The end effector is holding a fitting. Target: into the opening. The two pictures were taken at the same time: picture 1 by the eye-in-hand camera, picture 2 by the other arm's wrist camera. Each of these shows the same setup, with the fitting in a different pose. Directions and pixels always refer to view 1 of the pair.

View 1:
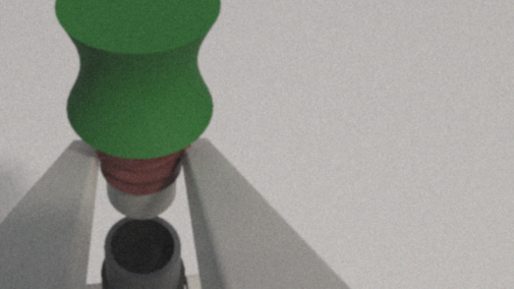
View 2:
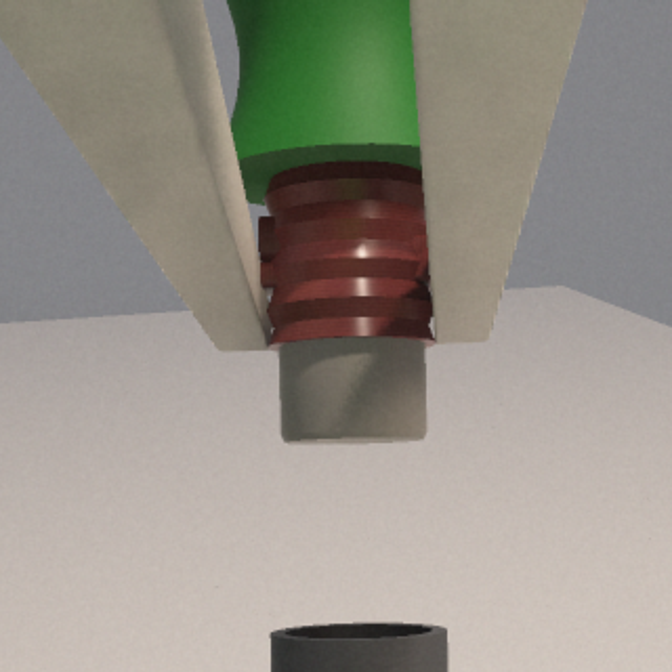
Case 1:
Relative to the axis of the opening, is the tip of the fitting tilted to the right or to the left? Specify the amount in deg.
0.0 deg

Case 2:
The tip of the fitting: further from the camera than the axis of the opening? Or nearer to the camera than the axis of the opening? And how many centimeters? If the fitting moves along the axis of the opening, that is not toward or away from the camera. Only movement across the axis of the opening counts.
0.00 cm

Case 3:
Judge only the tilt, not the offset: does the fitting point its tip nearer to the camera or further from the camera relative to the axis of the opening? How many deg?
0.0 deg

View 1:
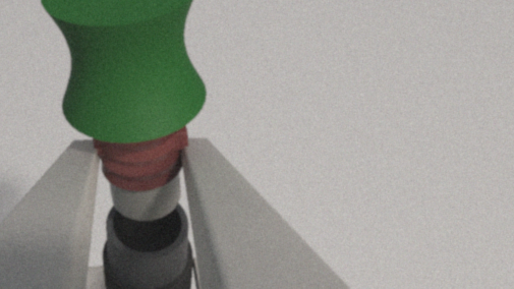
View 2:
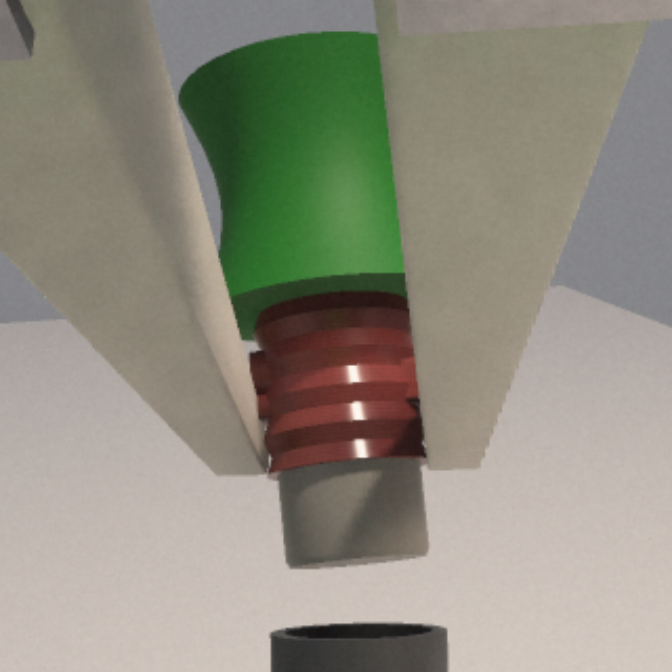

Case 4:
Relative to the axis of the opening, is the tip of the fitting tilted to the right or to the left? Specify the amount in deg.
4.9 deg right

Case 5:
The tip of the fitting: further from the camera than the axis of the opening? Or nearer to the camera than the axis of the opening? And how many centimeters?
0.19 cm further

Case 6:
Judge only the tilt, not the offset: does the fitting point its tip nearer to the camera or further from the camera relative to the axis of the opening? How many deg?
5.1 deg nearer

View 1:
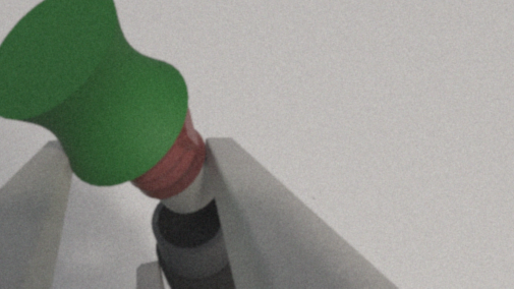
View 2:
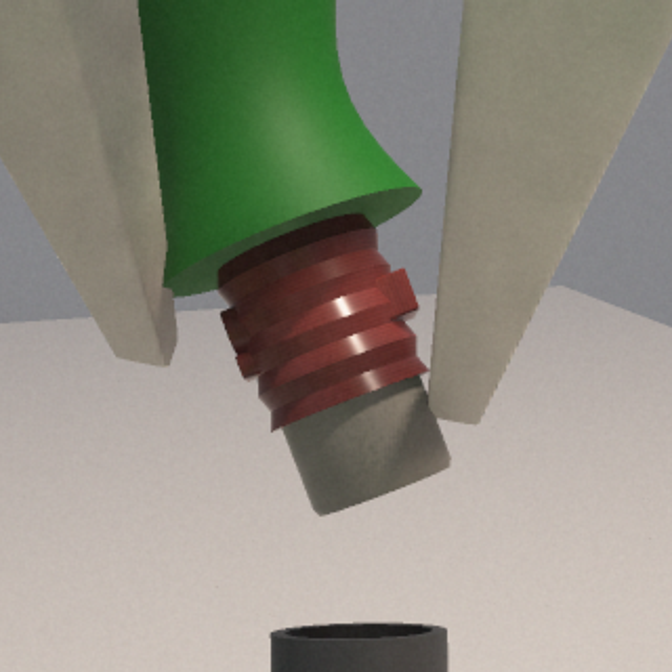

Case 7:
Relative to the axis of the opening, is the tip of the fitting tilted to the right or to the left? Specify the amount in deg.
19.7 deg right

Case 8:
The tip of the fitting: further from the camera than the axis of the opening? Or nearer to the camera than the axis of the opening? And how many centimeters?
0.13 cm nearer

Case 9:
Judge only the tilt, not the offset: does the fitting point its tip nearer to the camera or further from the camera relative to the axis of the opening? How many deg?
0.8 deg further
